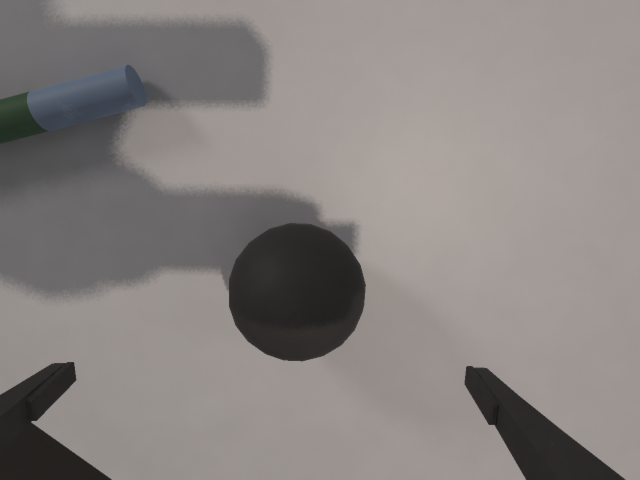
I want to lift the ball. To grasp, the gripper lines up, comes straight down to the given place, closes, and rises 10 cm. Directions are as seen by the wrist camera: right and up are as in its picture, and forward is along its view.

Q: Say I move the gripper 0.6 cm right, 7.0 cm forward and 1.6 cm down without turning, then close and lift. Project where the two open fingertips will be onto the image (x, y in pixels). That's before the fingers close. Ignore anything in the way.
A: [188, 358] and [423, 361]

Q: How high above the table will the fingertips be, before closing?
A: 3.1 cm

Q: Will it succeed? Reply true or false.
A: false
